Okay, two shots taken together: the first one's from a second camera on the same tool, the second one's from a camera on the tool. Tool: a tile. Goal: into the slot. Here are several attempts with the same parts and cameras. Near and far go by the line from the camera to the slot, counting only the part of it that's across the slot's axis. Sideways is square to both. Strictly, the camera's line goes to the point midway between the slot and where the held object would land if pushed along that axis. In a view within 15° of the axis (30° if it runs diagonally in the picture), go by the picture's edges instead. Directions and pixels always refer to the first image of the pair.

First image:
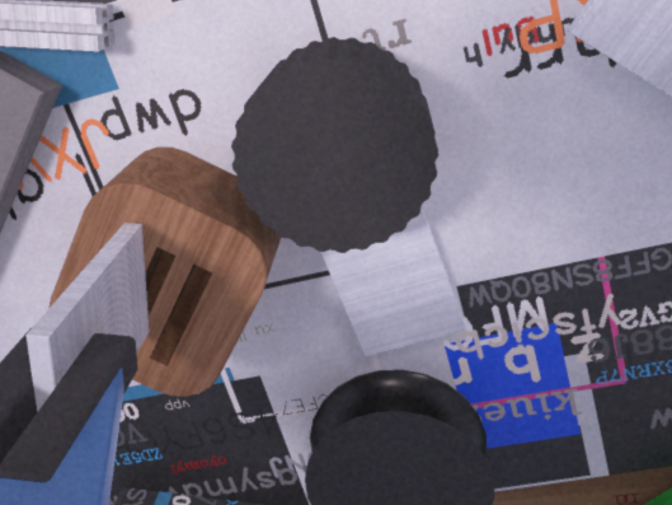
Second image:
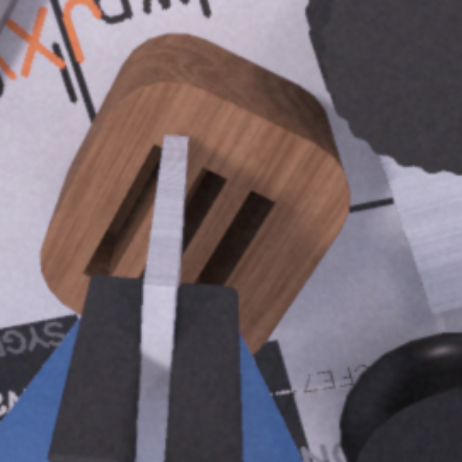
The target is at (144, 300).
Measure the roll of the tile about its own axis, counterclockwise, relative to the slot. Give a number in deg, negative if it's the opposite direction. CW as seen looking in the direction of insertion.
24
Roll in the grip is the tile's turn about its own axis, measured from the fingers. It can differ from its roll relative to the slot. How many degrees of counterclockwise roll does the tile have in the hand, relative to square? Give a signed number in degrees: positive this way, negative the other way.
0
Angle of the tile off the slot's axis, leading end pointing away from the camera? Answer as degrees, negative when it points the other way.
-1
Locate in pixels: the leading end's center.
(137, 278)

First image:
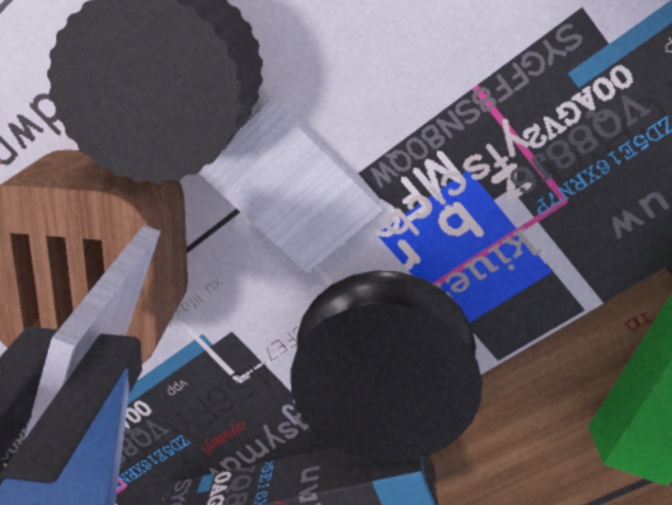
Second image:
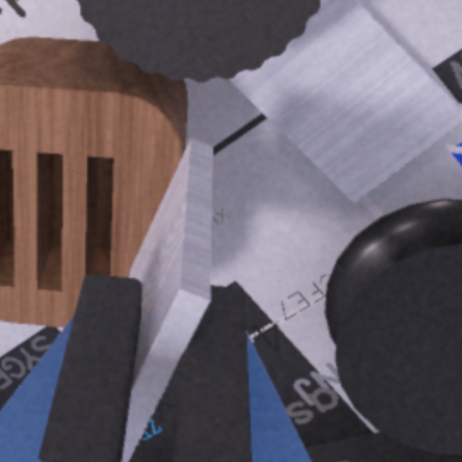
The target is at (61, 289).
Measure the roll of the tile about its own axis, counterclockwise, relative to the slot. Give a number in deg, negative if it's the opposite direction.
-19
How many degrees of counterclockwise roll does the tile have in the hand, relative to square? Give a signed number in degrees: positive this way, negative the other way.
-19
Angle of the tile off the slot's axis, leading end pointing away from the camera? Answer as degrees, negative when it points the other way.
0
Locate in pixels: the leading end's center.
(136, 278)

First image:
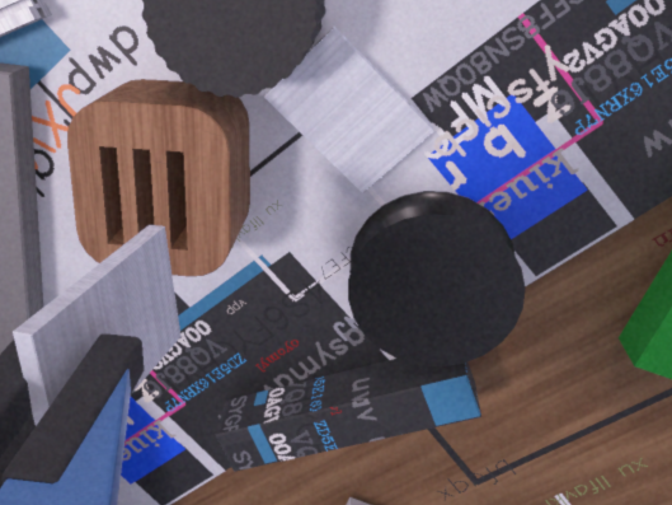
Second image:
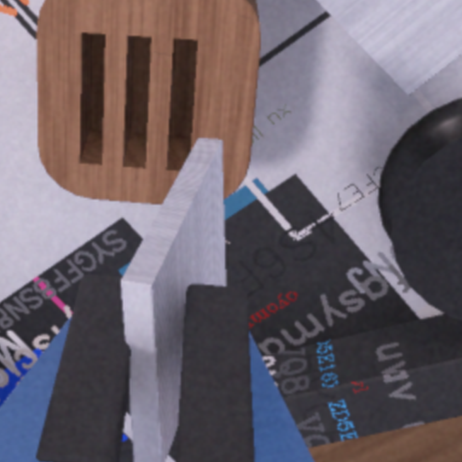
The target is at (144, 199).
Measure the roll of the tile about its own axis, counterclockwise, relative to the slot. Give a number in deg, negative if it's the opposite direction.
5
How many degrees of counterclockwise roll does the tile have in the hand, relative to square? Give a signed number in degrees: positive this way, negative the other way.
5
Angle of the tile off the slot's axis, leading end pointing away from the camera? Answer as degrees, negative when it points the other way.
-7
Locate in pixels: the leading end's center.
(166, 281)
